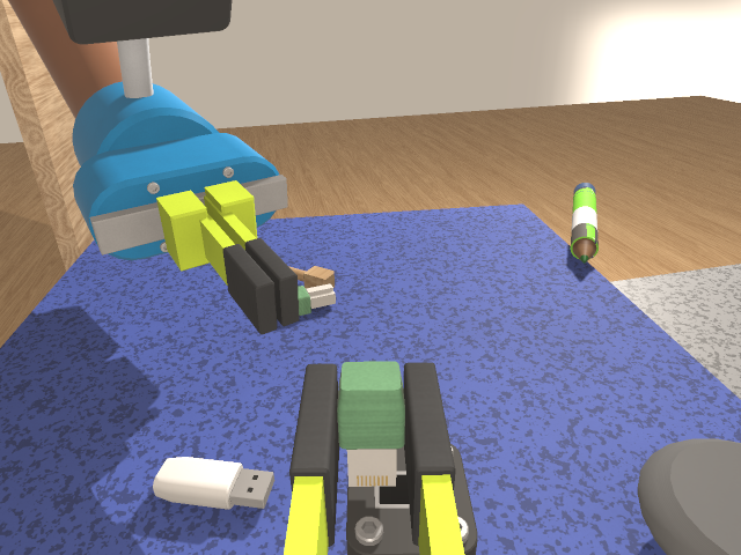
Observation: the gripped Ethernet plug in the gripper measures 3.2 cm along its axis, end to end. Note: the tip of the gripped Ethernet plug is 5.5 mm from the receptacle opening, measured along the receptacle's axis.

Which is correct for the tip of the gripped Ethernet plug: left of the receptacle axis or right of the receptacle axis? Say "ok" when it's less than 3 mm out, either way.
Left
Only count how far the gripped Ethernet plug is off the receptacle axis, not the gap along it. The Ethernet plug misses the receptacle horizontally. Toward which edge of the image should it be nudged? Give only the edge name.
right
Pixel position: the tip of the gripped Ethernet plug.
(372, 476)
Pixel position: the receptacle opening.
(402, 492)
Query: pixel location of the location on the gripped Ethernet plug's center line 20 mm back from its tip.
(371, 416)
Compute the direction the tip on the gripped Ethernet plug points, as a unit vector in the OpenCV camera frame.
[0.02, 0.88, 0.47]
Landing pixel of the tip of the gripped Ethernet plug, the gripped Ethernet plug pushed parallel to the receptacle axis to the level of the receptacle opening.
(372, 491)
